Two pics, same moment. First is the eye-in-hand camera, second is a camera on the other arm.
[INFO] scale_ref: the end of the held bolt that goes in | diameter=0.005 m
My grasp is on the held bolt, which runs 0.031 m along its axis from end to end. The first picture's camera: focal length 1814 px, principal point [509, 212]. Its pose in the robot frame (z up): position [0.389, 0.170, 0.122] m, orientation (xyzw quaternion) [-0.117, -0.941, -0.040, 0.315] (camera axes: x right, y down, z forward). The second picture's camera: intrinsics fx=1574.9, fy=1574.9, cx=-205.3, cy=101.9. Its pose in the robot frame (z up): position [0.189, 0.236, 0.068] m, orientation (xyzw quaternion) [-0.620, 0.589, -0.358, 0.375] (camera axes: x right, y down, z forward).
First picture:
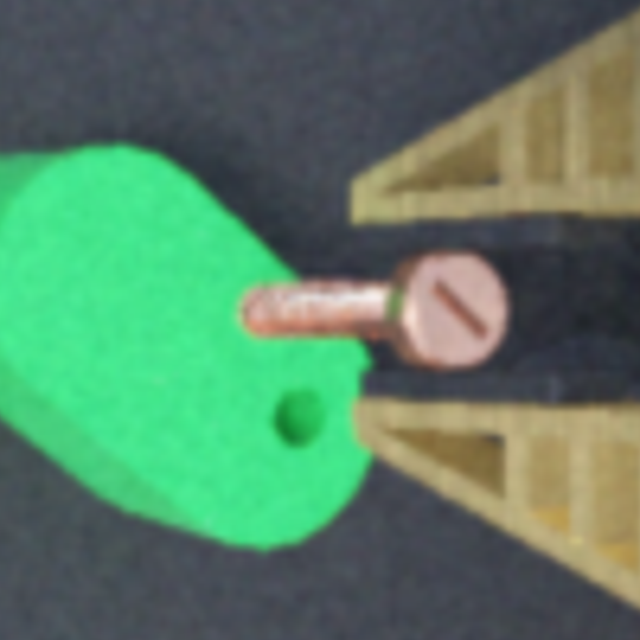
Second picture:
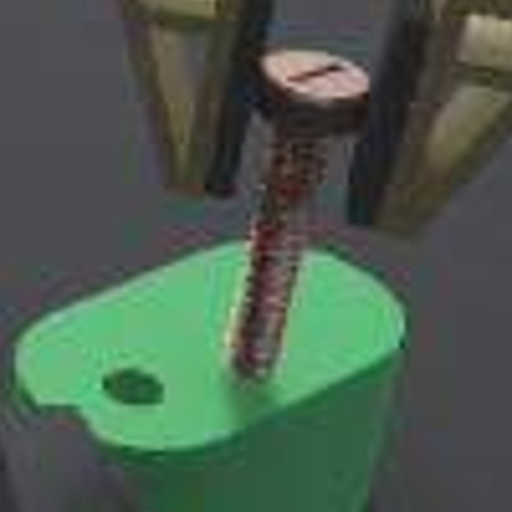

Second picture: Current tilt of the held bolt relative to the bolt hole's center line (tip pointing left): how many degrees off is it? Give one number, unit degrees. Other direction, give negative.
3
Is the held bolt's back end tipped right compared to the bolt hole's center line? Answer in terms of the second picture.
yes
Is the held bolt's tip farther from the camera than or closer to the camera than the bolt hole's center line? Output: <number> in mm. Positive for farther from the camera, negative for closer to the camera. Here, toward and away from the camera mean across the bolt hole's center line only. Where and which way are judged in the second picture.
5
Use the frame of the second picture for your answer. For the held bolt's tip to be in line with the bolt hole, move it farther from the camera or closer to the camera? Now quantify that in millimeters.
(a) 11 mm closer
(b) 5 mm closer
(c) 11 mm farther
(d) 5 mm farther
b
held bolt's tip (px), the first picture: [260, 311]
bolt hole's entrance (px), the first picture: [299, 417]
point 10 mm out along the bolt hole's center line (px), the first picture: [357, 428]
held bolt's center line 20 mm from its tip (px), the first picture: [381, 310]
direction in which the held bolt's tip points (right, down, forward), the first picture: [-0.60, 0.05, 0.80]
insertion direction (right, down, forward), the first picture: [-0.60, 0.00, 0.80]
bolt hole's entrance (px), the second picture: [133, 387]
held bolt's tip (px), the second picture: [248, 365]
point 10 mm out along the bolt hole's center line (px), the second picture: [144, 299]
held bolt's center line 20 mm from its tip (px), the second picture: [290, 185]
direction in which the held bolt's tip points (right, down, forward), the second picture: [-0.05, 0.88, 0.48]
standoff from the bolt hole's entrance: 1 mm
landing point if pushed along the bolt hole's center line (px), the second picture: [247, 376]
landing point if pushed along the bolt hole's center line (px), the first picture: [253, 311]
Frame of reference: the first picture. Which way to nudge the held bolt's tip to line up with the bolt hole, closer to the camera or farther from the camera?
farther
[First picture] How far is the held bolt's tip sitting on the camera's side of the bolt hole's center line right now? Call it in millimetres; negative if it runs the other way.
7
